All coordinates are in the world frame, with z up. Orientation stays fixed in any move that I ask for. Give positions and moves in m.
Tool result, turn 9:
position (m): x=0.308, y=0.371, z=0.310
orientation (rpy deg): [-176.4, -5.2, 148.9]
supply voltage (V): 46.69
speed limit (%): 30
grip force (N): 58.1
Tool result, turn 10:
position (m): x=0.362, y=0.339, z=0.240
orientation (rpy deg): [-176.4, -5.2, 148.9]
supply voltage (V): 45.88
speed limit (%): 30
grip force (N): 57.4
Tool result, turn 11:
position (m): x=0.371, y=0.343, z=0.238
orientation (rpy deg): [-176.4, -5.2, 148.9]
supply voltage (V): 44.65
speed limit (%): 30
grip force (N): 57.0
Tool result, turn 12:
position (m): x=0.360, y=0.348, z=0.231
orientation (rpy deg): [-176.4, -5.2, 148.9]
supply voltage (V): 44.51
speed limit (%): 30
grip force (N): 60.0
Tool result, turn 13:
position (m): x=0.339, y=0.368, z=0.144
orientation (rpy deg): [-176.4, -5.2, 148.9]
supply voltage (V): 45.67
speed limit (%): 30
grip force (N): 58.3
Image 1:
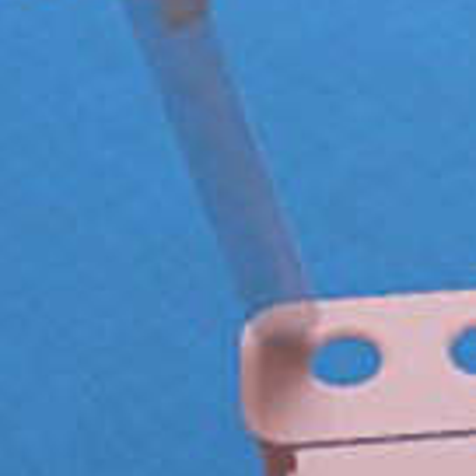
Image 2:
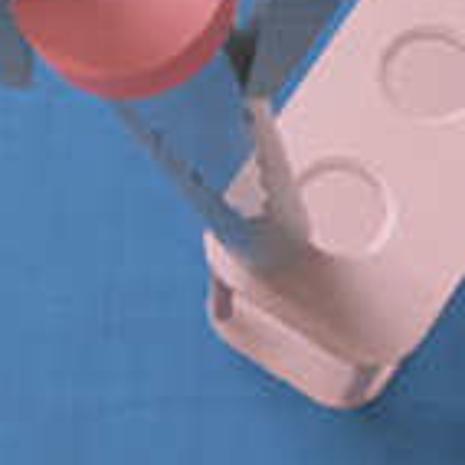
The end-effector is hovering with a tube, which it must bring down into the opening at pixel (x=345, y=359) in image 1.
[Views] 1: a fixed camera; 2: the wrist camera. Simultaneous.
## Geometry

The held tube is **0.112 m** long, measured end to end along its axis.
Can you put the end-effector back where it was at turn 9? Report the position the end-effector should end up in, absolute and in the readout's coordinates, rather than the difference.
x=0.308, y=0.371, z=0.310
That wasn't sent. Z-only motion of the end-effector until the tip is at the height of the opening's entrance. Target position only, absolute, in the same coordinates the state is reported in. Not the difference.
x=0.339, y=0.368, z=0.140
